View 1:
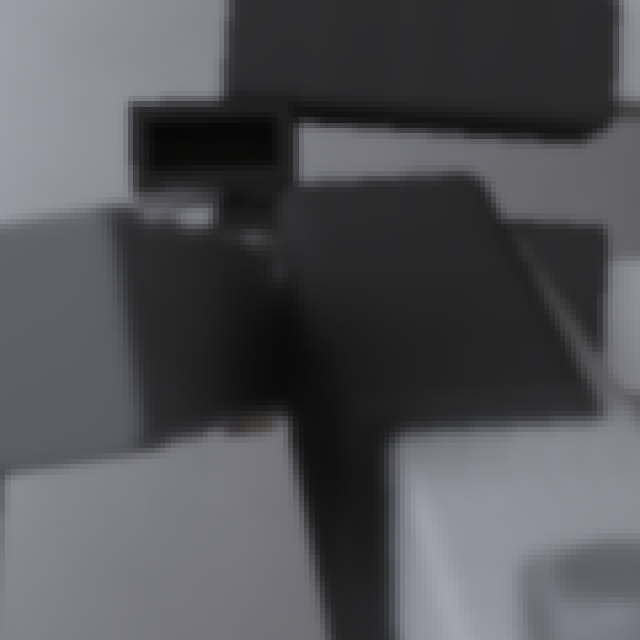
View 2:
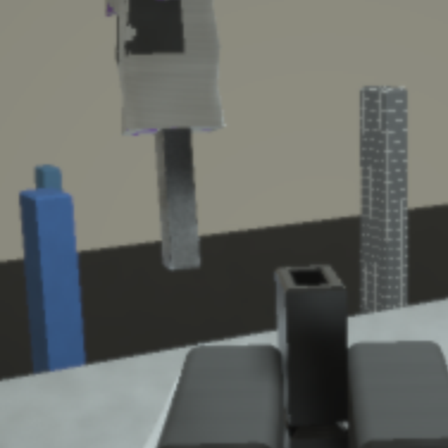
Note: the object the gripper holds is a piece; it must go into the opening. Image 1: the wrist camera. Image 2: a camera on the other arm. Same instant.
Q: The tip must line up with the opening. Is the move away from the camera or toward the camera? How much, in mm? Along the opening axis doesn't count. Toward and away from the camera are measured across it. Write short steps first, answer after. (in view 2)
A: Tip at [181, 266], opening at [309, 276]
Gap along the axis ≈ 2.7 mm
Pushed straight in, it lands at [182, 292]
Its miss has a component of 10.7 px toward the camera
Scale that way ≈ 1.95 px/mm
Offset = 10.7 / 1.95 = 5.5 mm
Answer: Away, 5.5 mm

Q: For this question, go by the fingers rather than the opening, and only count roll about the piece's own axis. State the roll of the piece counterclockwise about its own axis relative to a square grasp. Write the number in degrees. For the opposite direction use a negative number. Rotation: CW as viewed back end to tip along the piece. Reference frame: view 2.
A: 5

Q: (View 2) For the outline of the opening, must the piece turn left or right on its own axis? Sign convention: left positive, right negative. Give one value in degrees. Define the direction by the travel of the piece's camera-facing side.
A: 7

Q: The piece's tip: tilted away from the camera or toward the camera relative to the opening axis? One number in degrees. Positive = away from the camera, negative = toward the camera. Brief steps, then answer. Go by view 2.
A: If it were straight, the piece would be seen about 79° from end-on
It's seen about 86° from end-on
Its back end leans 86 - 79 = 7° away from the camera, so its tip points toward the camera
Answer: -7

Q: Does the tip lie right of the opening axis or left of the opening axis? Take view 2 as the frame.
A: Left
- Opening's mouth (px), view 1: [213, 142]
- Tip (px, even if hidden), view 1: [289, 334]
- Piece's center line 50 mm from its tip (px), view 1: [177, 339]
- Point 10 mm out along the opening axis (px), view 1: [211, 129]
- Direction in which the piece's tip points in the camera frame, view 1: [0.15, 0.11, 0.98]
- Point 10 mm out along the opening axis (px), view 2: [306, 185]
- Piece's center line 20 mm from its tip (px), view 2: [168, 71]
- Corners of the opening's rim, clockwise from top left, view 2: [289, 269], [320, 267], [330, 284], [297, 286]
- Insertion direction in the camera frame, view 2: [0.02, 0.97, 0.23]
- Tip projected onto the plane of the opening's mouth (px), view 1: [288, 334]
